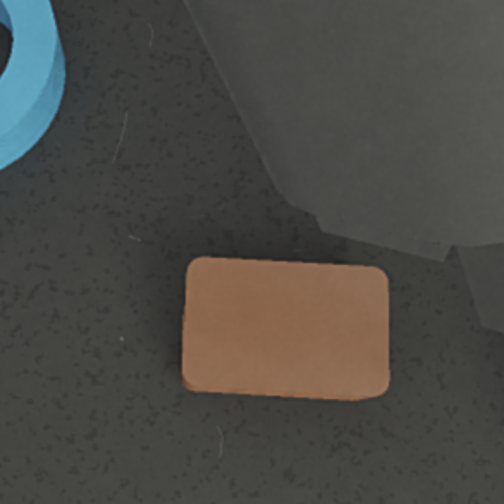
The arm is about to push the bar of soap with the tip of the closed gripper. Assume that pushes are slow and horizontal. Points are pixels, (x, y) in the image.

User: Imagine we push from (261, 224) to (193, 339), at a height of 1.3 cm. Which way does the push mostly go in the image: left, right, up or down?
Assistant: down

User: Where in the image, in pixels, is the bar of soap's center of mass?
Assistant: (280, 330)

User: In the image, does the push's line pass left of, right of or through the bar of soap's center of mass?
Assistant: Left of it

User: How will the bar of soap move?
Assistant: It slides, and turns counterclockwise by about 35° (seen from above).
